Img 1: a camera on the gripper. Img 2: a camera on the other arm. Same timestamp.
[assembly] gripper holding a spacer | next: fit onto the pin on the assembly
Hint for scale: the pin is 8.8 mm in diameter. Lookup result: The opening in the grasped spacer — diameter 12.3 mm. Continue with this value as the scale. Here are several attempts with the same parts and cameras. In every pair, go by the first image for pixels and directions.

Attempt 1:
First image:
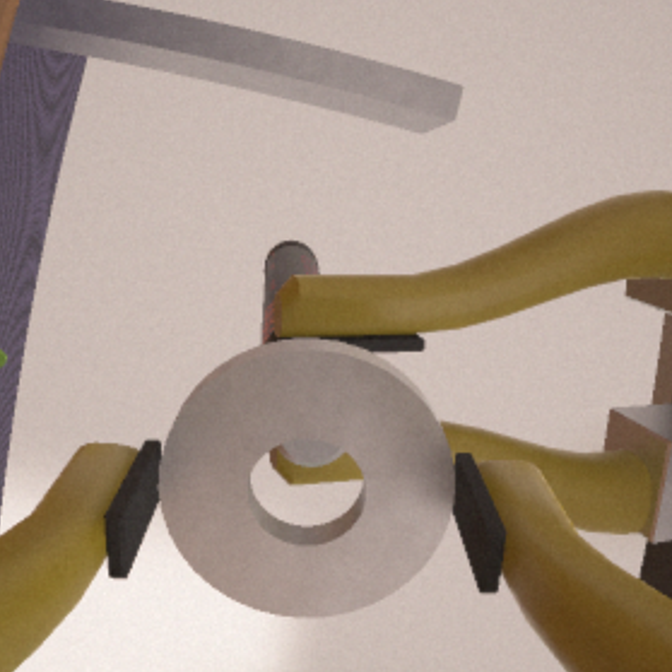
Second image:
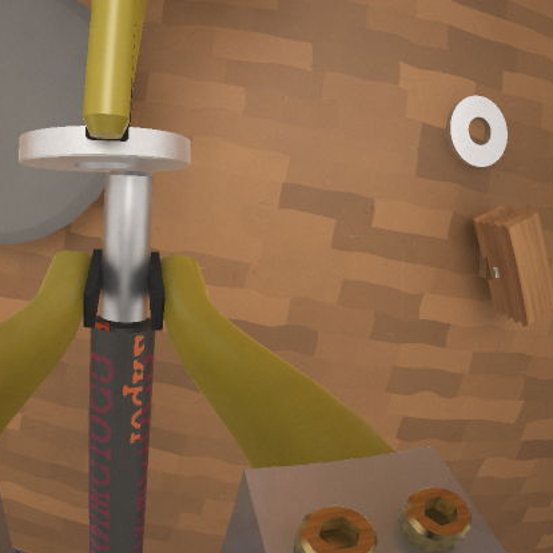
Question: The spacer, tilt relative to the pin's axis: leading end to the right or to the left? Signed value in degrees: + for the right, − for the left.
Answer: 2
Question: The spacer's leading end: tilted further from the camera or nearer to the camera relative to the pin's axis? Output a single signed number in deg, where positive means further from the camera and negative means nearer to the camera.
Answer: -1
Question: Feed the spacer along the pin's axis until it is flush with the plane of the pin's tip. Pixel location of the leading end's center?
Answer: [306, 472]
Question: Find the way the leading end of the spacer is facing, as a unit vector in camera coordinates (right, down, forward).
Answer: [-0.06, -0.32, 0.95]

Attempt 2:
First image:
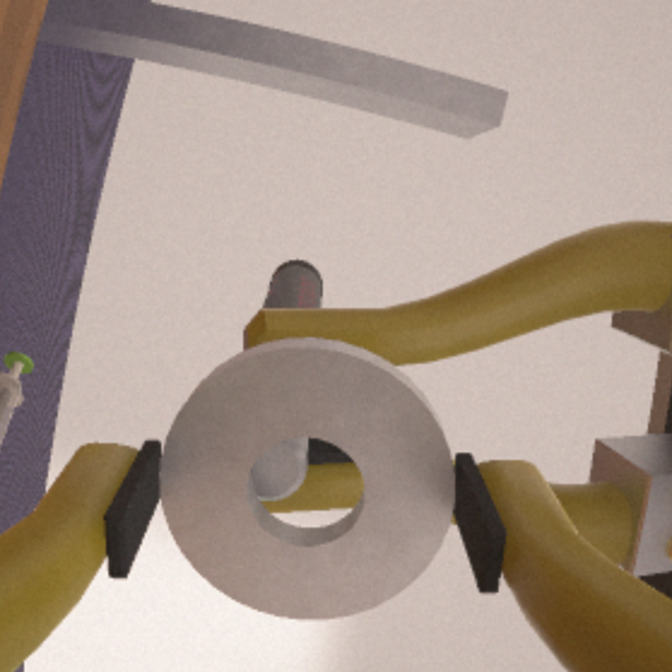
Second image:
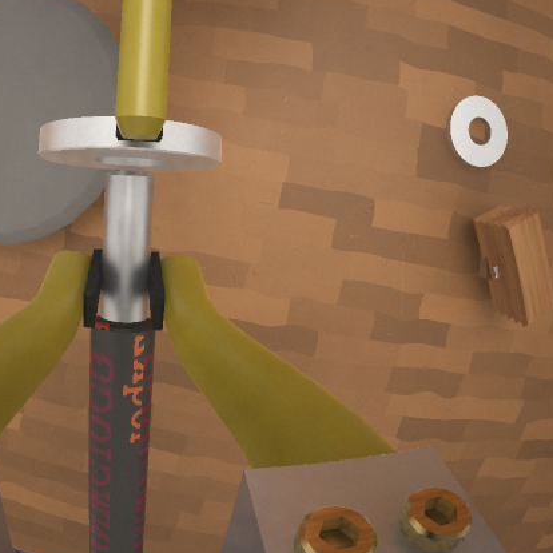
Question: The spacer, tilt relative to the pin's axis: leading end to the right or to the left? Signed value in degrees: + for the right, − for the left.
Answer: 3
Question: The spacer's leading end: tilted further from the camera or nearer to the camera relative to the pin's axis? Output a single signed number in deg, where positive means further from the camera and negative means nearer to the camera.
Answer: 0
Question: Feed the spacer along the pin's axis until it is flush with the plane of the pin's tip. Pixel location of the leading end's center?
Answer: [308, 471]
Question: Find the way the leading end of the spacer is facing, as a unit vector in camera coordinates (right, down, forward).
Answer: [0.01, -0.28, 0.96]

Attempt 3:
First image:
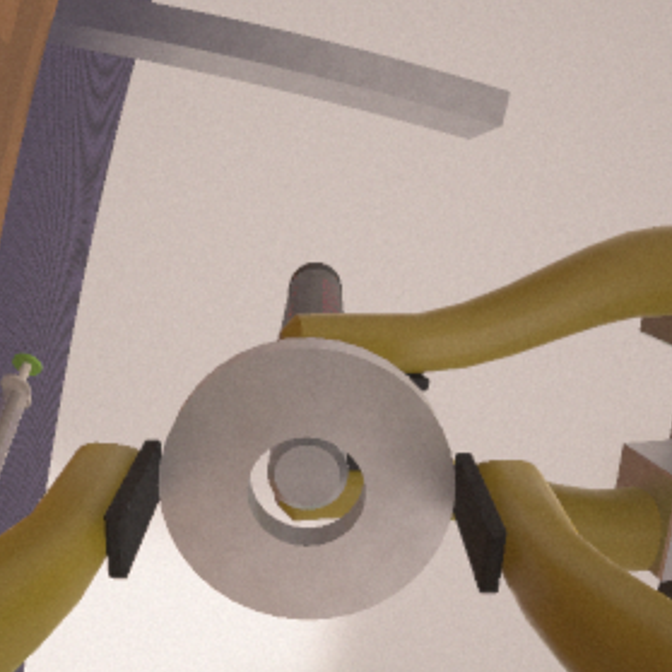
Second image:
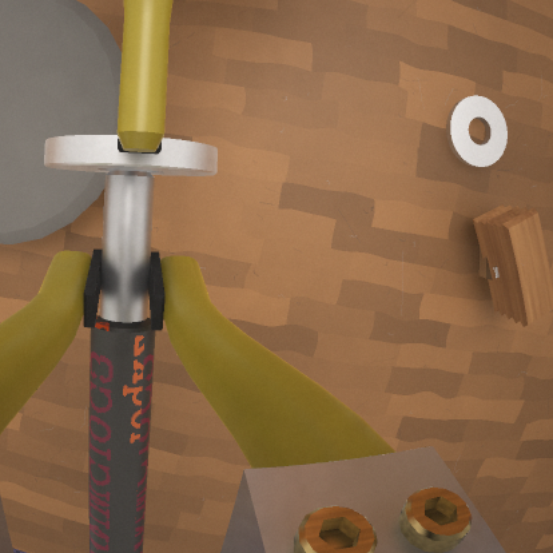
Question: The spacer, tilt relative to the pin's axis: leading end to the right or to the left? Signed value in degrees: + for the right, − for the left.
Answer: 0
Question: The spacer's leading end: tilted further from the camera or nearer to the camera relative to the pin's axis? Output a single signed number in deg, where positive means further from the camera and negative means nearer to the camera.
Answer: 0
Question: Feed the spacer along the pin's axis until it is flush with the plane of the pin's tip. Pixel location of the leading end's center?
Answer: [307, 475]
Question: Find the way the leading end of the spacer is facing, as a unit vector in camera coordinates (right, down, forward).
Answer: [-0.04, -0.29, 0.96]
